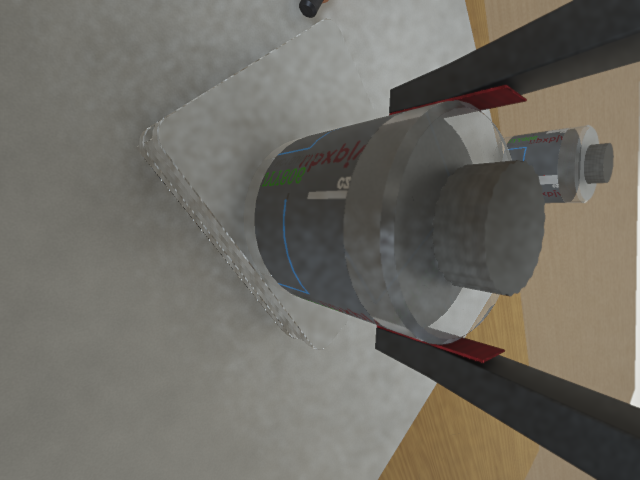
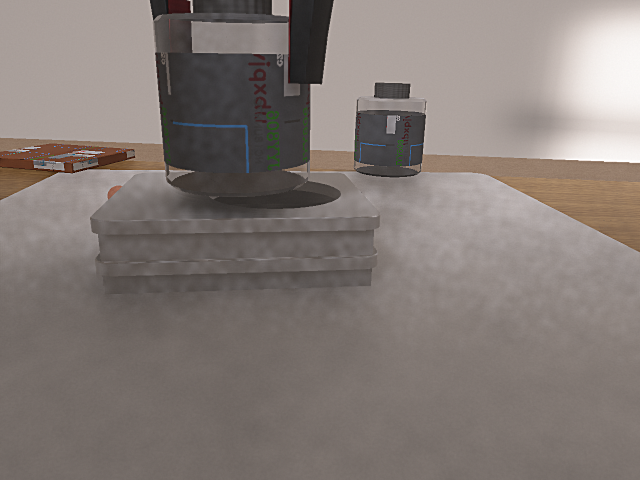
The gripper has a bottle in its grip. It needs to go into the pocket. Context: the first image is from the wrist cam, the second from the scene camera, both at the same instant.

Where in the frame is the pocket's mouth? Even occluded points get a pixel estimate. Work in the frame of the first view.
[339, 222]
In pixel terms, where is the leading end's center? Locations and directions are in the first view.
[312, 218]
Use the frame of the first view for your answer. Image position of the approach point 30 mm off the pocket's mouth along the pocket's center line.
[391, 225]
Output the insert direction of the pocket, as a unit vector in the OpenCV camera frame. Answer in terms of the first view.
[-0.63, -0.09, 0.77]
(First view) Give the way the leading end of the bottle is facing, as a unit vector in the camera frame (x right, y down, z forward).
[-0.62, -0.09, 0.78]
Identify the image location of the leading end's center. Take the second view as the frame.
[239, 180]
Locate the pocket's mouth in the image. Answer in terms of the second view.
[275, 192]
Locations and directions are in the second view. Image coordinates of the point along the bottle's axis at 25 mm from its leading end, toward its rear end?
[237, 122]
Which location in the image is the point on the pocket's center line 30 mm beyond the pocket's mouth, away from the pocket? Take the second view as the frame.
[275, 128]
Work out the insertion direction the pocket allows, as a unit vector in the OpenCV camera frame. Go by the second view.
[-0.02, 0.95, 0.31]
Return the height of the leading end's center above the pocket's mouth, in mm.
9.3
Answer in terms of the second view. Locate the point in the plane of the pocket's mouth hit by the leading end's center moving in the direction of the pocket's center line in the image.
[240, 201]
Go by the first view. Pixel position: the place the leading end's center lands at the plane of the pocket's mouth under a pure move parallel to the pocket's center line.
[298, 218]
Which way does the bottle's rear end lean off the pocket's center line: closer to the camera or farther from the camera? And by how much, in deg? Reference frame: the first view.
1.3° closer
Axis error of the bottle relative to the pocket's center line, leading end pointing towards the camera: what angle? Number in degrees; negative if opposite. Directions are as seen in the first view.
-1.3
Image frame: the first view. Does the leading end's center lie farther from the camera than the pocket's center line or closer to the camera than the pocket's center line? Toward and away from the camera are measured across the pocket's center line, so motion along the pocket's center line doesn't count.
Closer
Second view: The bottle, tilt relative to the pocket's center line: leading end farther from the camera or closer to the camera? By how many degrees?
1.2° farther
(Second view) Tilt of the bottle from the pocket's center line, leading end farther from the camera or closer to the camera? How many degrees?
1.2° farther
